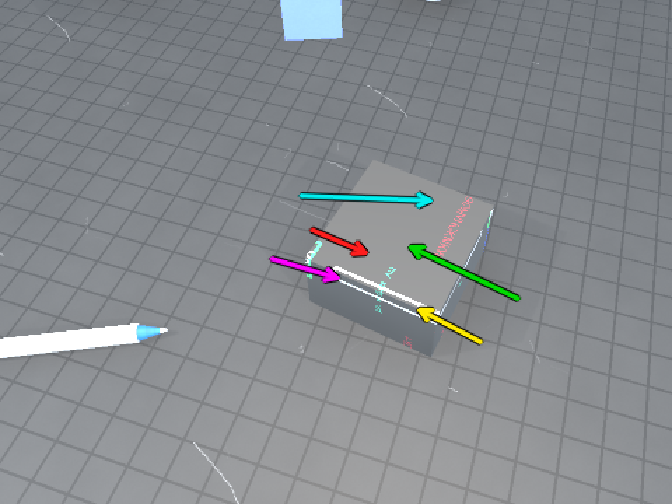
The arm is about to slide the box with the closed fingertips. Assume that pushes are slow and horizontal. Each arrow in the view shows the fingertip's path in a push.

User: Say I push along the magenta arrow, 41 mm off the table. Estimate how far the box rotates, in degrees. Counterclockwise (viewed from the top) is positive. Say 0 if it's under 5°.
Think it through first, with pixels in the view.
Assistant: The push goes from (272, 258) to (336, 277).
In the view, it goes mostly right.
The center of mass is at (400, 254). Projected to the push's height, it's at (402, 236).
The push's line passes below the center of mass.
Pushing right, below the center of mass, turns it counterclockwise.
Answer: 19
